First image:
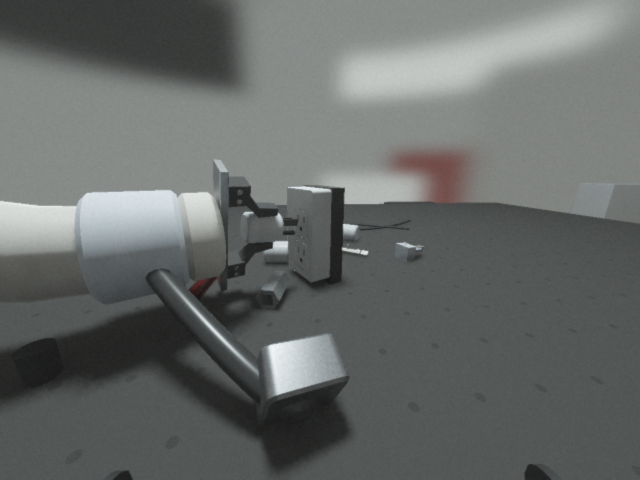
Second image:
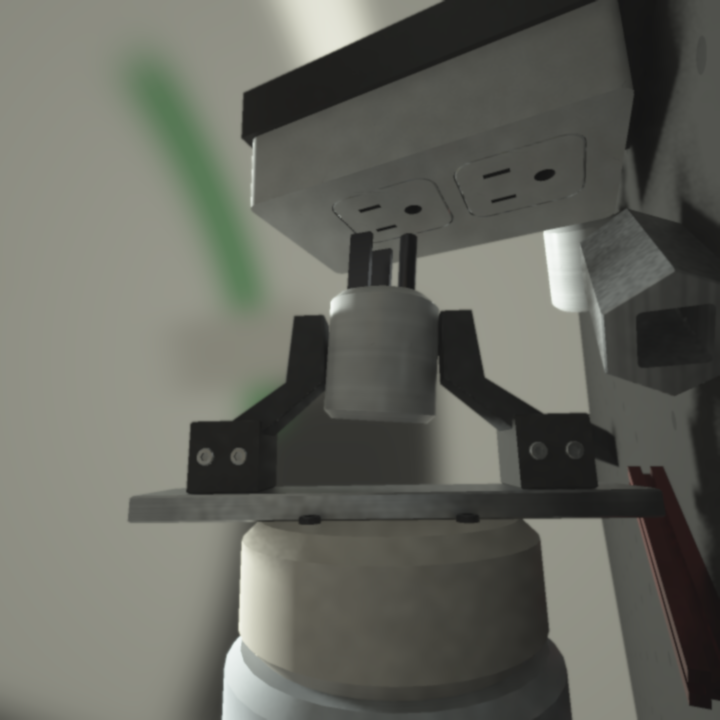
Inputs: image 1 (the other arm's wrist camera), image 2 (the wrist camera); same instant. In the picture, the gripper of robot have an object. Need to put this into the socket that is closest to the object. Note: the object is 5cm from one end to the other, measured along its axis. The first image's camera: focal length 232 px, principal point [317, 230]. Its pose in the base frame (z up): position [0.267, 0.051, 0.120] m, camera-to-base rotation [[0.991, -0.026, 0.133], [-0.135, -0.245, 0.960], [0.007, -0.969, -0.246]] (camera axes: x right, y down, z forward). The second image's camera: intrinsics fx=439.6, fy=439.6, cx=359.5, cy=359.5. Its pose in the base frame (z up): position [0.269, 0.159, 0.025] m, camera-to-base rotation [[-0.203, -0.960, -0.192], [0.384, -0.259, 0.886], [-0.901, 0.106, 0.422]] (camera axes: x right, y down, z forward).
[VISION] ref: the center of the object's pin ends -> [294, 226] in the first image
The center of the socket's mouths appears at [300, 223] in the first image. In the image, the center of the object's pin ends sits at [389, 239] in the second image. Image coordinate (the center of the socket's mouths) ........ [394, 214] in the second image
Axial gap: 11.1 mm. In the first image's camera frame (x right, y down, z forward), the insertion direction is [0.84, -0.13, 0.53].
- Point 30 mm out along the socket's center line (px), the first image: [274, 227]
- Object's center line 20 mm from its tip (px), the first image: [275, 226]
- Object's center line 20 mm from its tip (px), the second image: [385, 309]
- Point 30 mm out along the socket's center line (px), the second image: [397, 311]
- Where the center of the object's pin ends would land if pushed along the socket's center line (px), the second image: [387, 202]
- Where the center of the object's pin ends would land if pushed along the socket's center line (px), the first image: [304, 225]
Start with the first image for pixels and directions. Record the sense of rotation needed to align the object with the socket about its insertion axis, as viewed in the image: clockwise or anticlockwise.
clockwise
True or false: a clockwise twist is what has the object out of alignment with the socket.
False
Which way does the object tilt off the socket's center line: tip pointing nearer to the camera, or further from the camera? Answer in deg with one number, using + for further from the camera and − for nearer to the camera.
-1
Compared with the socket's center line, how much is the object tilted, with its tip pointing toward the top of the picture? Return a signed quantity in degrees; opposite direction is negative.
-6
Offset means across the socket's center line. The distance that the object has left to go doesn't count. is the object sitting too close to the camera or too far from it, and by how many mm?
too close to the camera, 6 mm
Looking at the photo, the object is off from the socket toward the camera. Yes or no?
Yes
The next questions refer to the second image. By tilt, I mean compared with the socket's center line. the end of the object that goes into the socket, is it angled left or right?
right
